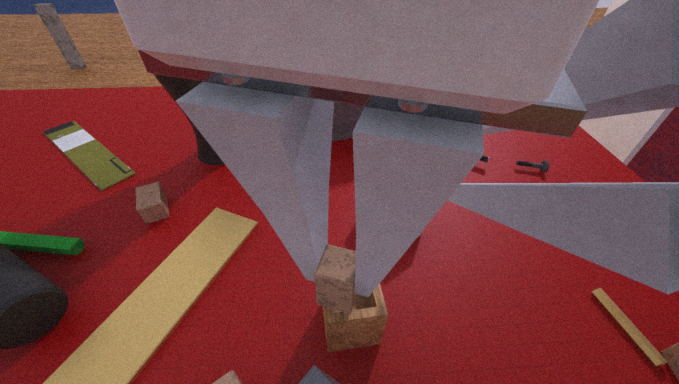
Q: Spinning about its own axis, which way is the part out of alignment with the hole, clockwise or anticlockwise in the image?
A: It's out clockwise.

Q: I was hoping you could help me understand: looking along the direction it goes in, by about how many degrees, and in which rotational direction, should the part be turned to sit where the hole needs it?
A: 26° counterclockwise

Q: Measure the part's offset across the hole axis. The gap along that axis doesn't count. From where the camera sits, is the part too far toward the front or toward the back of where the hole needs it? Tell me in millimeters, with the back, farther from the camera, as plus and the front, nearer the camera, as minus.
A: -4 mm

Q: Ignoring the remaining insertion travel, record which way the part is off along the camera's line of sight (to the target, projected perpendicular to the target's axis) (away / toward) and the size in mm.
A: Toward, 4 mm

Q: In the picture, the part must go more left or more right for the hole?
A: More right

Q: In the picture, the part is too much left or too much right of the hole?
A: Too much left

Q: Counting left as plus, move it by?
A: -6 mm
